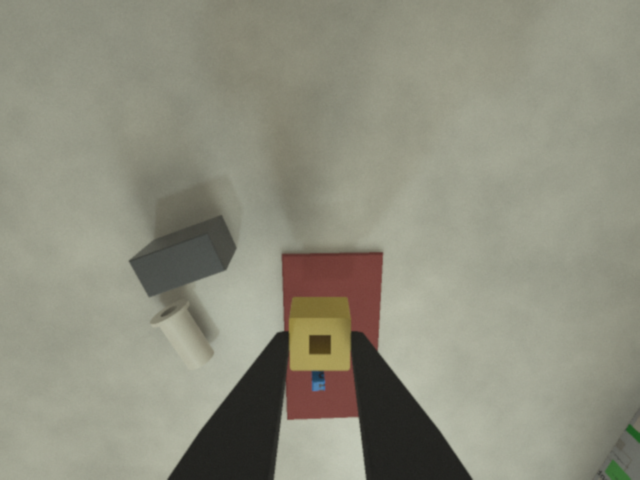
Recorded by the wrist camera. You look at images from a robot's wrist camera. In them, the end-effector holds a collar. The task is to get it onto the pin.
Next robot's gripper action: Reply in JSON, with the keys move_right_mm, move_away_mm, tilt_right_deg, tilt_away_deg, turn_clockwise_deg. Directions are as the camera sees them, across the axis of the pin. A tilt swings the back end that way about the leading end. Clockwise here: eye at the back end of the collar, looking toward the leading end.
{"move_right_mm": -3.1, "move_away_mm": 37.6, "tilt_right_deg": 3, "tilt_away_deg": 0, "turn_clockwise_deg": 0}
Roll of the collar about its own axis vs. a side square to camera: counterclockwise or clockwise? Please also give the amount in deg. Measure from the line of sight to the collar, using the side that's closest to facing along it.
0°
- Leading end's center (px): [319, 321]
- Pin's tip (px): [318, 386]
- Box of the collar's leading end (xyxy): [292, 296, 347, 345]
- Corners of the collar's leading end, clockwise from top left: [292, 296], [347, 296], [346, 345], [293, 345]
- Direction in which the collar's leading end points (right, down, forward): [0.00, -0.31, 0.95]
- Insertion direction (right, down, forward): [-0.05, -0.31, 0.95]
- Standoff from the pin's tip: 3.7 mm
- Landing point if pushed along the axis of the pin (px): [319, 317]
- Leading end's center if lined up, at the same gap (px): [318, 391]
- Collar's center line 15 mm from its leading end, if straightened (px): [321, 340]
